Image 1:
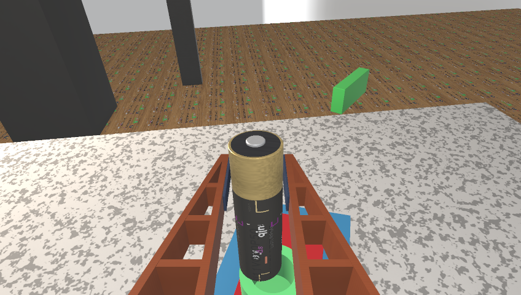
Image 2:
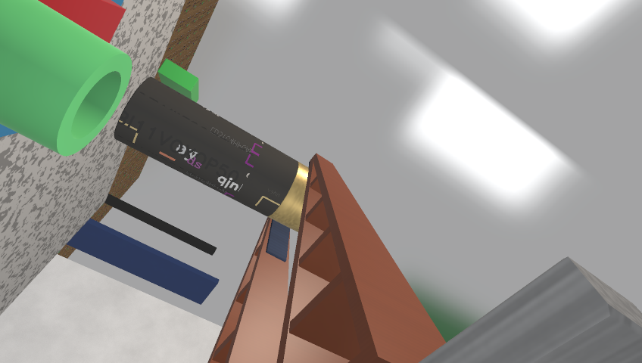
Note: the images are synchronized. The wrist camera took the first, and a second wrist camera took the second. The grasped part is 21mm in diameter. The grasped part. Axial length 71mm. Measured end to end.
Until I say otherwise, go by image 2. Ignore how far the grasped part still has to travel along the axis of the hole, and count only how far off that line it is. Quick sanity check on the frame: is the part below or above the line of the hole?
Above
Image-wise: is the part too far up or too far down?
Too far up
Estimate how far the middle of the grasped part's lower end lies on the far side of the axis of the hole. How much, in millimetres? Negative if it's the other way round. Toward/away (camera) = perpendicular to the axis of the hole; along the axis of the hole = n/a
-4.0
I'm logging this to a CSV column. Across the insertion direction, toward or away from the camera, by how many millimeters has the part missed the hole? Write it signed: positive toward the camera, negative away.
4.0
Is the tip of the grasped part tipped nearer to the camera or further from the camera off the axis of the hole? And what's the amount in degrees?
3 deg nearer
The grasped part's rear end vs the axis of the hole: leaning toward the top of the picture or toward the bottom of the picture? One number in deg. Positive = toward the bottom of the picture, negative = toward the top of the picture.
-1
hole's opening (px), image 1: (272, 271)
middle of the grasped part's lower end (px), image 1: (260, 262)
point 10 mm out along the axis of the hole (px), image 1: (272, 259)
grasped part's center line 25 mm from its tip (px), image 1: (259, 227)
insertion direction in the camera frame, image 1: [0.03, 0.82, 0.57]
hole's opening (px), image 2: (97, 105)
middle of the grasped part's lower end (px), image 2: (133, 107)
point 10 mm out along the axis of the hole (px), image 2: (130, 123)
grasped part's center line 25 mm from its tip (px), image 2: (211, 150)
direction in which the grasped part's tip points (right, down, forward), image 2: [-0.83, -0.47, -0.30]
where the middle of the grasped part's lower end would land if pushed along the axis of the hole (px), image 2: (102, 89)
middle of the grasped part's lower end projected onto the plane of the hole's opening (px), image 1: (261, 273)
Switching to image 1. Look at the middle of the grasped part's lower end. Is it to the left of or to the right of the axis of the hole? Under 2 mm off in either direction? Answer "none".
left
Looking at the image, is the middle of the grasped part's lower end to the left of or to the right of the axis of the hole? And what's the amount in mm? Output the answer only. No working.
6.0 mm left
